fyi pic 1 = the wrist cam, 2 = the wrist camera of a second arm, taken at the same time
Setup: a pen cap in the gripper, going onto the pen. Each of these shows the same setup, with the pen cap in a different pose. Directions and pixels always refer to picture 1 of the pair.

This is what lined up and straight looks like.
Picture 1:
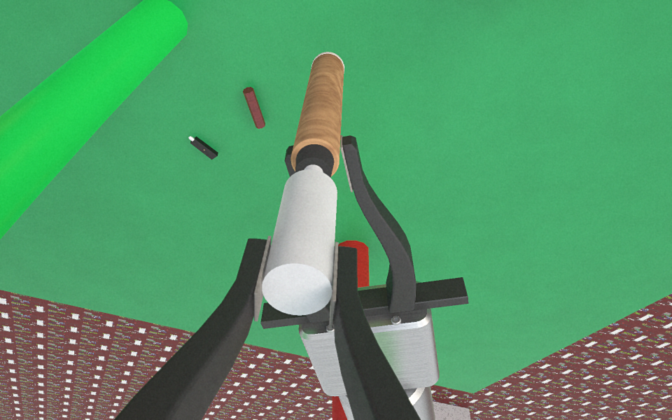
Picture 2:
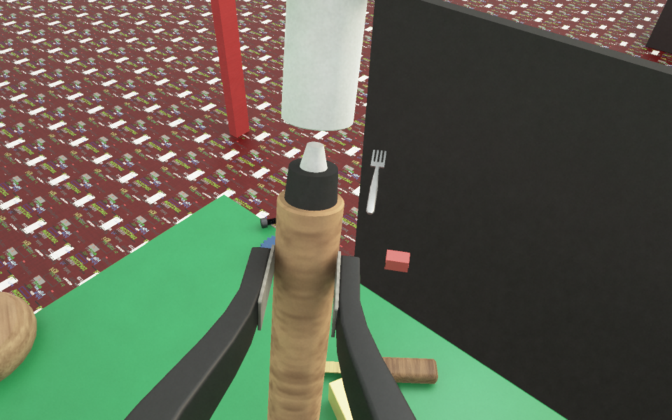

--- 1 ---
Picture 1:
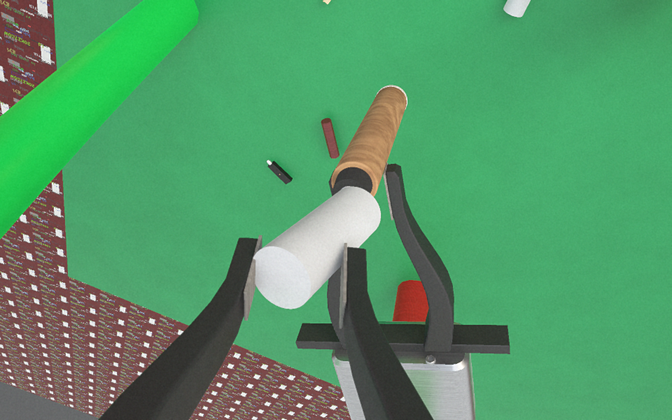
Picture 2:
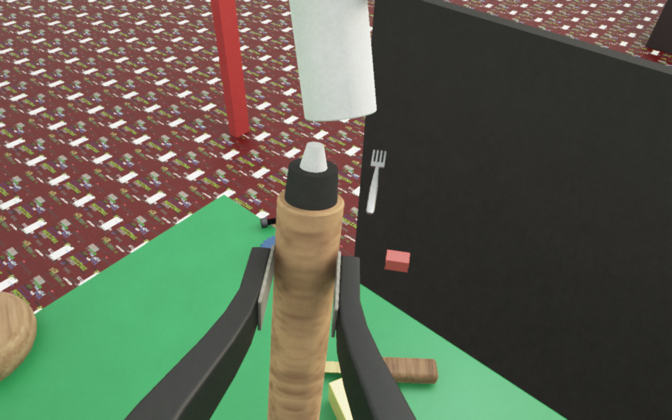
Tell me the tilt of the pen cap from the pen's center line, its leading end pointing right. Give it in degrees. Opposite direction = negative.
14
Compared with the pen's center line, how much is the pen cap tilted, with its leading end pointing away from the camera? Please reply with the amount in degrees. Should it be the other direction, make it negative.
1
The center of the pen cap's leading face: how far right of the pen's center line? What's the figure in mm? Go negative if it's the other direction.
4.5
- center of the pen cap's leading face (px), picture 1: [356, 211]

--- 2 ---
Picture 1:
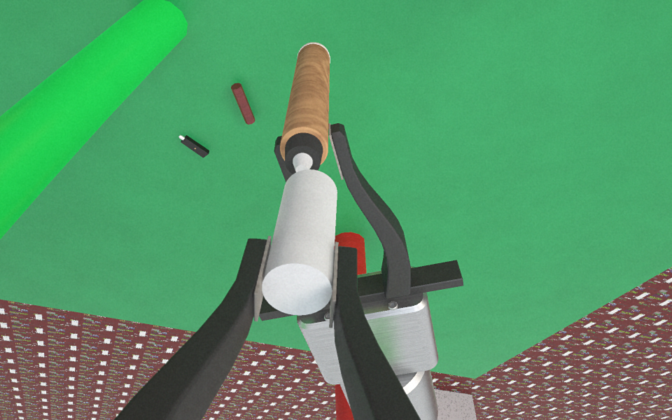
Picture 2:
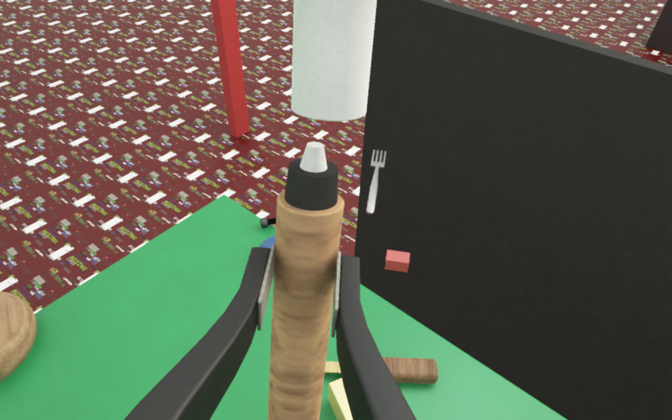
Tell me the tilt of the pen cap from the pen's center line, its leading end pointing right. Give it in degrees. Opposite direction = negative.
2
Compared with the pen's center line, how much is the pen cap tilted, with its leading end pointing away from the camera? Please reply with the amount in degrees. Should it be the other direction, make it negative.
0
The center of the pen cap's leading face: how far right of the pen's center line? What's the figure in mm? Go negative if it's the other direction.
3.6
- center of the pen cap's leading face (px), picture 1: [310, 192]

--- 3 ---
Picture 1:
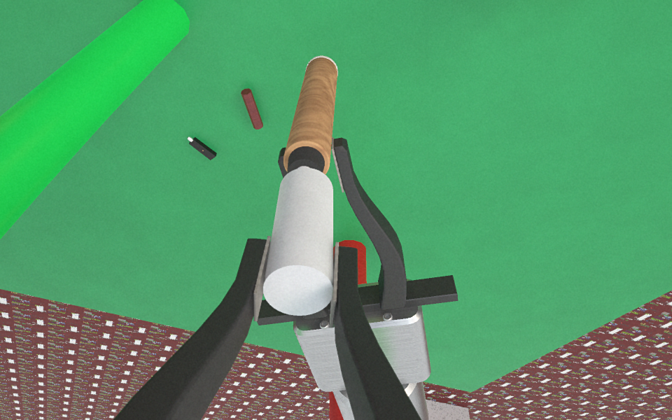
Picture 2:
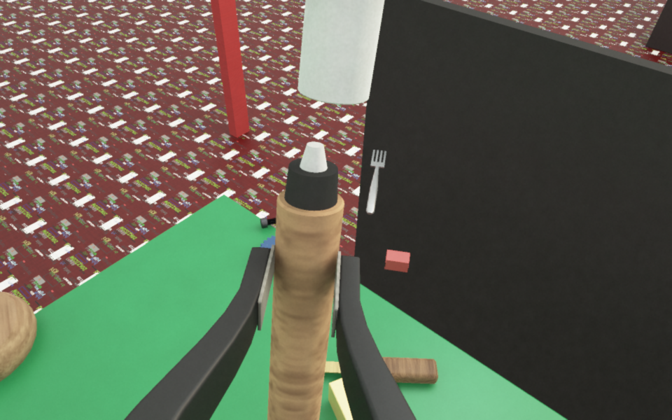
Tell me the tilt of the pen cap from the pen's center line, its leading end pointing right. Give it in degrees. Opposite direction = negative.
-2
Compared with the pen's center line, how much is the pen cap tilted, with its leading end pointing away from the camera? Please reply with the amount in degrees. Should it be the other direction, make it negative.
-1
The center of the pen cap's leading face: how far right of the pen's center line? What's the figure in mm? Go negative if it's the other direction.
1.6
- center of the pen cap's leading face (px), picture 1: [306, 190]

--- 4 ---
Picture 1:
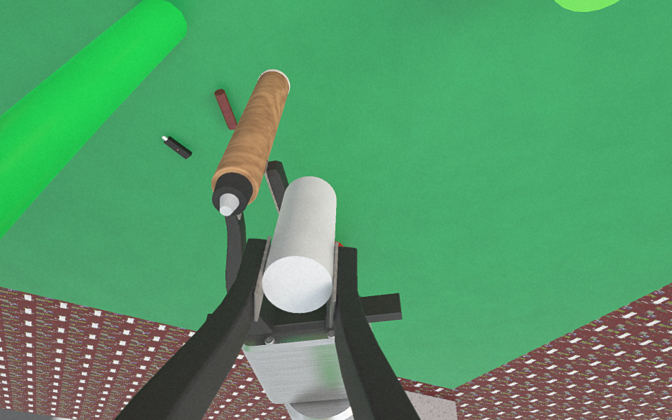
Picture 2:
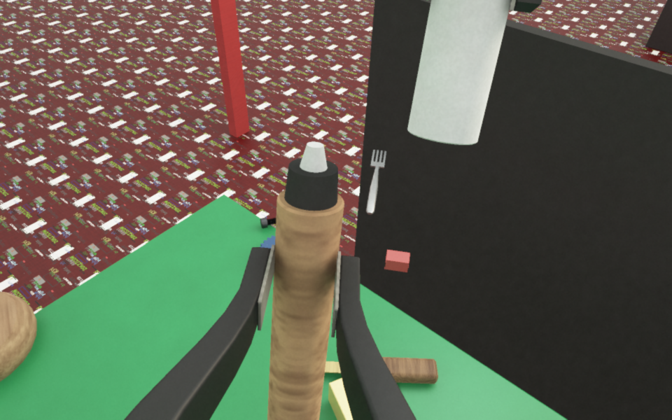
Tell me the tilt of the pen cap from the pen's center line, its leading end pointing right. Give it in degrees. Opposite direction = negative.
1
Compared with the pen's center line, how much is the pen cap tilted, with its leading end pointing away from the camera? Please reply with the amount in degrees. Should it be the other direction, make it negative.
6
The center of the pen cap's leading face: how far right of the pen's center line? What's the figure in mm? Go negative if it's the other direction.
26.8
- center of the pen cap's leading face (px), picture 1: [310, 199]
